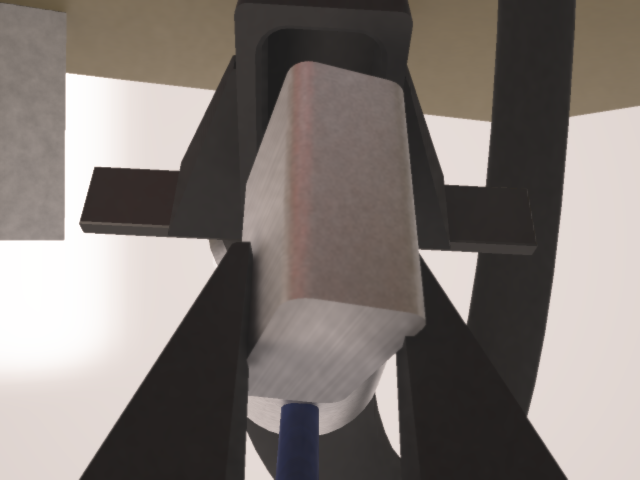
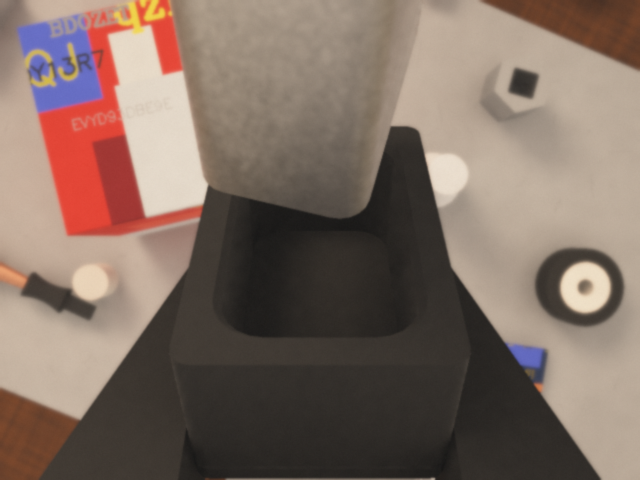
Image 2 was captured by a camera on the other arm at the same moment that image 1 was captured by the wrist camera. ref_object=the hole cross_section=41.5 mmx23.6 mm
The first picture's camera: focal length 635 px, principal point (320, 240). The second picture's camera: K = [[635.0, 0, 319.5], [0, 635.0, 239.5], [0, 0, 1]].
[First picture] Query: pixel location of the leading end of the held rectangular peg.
(317, 145)
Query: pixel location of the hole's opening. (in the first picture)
(317, 128)
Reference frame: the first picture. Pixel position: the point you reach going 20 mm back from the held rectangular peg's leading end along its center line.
(317, 237)
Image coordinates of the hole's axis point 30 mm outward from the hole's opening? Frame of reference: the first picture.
(314, 220)
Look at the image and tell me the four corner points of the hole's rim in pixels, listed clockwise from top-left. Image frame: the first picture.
(260, 29), (385, 36), (363, 208), (261, 203)
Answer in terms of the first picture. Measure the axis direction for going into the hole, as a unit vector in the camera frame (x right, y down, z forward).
[0.01, -0.66, 0.75]
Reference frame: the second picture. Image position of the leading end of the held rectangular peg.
(319, 92)
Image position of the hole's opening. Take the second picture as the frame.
(320, 218)
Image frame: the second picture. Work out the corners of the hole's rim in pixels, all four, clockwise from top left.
(247, 140), (392, 140), (424, 331), (215, 331)
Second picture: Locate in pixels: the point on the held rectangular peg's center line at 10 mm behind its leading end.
(322, 27)
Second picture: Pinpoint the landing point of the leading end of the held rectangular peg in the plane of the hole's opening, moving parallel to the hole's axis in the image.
(319, 193)
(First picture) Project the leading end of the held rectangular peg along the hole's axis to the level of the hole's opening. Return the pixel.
(318, 102)
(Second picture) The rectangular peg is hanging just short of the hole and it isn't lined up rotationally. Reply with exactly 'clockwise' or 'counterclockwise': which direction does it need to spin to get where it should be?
counterclockwise
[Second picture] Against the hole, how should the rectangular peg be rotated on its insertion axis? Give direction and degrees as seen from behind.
Anticlockwise 15.0°
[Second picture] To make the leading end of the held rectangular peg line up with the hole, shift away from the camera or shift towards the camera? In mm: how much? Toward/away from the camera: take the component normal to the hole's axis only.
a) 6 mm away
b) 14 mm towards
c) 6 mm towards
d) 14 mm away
c
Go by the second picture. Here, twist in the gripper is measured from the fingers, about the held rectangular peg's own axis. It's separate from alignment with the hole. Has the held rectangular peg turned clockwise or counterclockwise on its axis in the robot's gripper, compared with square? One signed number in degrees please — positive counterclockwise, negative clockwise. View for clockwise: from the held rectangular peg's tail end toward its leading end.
-18.2
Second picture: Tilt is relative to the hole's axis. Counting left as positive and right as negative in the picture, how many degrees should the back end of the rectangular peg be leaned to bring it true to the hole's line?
1.6°
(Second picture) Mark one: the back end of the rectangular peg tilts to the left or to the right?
right
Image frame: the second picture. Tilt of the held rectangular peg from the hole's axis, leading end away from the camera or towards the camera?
Away
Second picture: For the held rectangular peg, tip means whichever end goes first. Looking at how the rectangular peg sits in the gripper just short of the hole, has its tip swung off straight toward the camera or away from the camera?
Its tip has swung 16.0° away from the camera.
